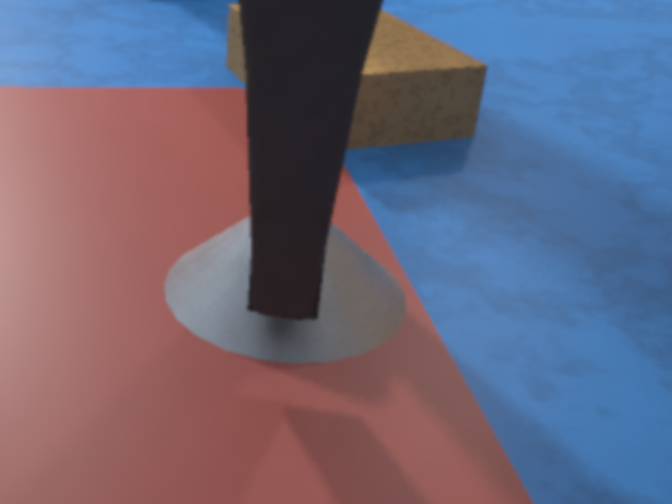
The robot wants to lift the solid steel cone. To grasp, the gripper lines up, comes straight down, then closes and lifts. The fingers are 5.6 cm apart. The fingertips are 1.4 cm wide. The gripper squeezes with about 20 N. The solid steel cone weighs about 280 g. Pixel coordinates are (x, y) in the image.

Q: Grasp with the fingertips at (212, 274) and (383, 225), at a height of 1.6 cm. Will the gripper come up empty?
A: Yes.
